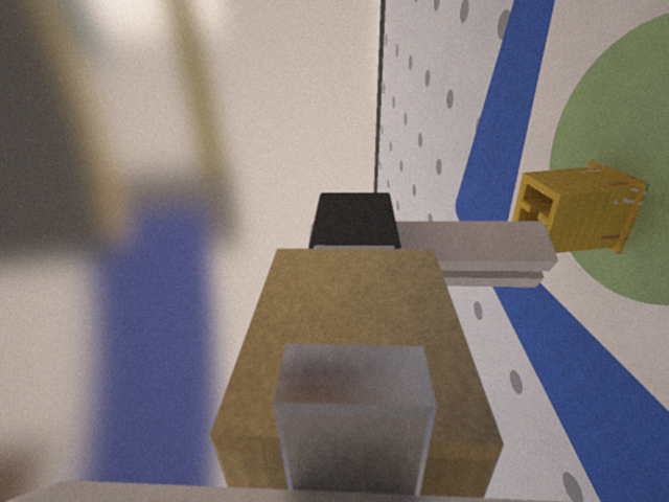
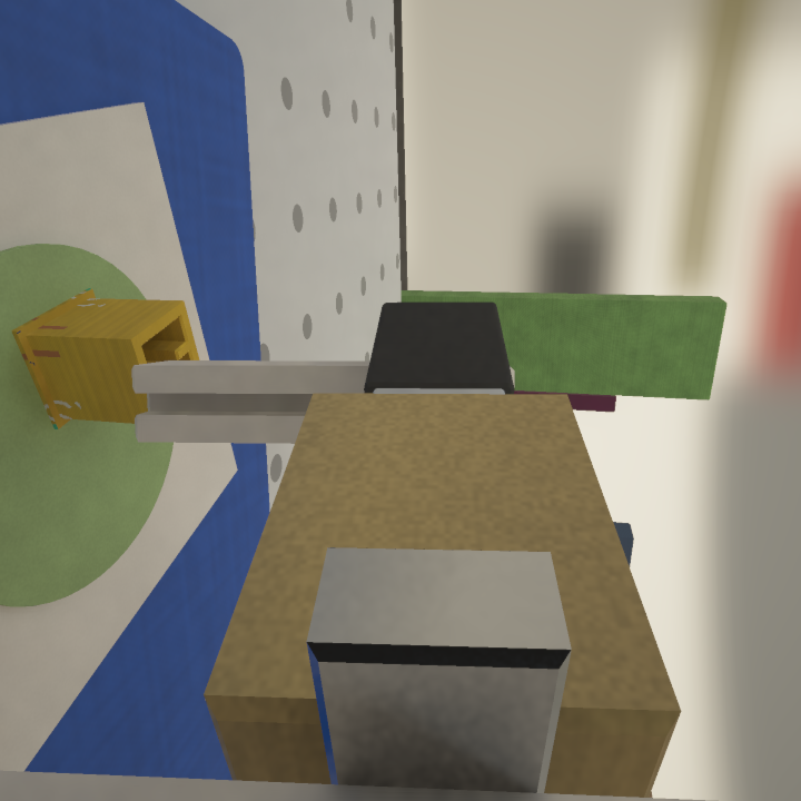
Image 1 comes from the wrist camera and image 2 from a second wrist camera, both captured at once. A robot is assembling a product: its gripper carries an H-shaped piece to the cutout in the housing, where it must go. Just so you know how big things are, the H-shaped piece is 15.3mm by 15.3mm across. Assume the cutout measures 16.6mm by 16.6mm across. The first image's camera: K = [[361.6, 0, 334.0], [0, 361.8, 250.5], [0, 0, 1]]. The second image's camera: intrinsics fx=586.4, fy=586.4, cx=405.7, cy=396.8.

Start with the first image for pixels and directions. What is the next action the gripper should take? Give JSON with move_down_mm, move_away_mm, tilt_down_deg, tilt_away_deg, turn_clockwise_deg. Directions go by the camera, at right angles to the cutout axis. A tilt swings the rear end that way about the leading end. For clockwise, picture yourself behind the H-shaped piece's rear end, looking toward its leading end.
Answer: {"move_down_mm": -14.9, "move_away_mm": 17.8, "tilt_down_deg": 6, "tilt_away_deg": -6, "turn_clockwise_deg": -24}
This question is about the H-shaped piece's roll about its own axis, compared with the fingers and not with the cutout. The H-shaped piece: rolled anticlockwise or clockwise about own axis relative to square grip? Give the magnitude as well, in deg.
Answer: clockwise, 24.1 degrees
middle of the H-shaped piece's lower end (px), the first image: (542, 254)
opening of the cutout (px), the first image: (532, 212)
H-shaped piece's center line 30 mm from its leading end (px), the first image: (447, 254)
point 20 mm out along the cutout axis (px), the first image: (480, 217)
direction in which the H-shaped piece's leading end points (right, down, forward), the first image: [1.00, 0.01, -0.06]
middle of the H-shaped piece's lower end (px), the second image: (149, 399)
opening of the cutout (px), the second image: (171, 361)
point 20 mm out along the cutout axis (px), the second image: (246, 365)
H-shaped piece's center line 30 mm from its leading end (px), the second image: (291, 399)
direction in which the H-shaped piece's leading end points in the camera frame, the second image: [-1.00, -0.01, 0.06]
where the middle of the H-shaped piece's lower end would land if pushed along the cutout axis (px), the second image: (110, 396)
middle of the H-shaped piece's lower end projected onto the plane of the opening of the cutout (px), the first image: (570, 251)
